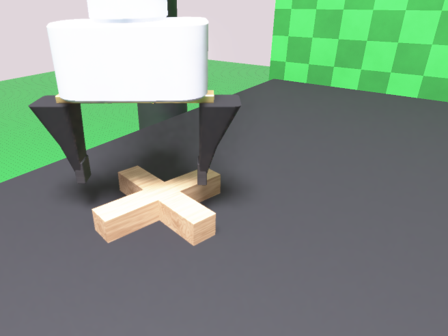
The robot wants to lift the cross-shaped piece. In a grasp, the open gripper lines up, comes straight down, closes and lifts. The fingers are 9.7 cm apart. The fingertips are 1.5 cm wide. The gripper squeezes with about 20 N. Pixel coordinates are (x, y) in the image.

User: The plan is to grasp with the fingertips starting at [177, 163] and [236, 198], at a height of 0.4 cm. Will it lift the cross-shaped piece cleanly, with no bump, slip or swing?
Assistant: Yes.
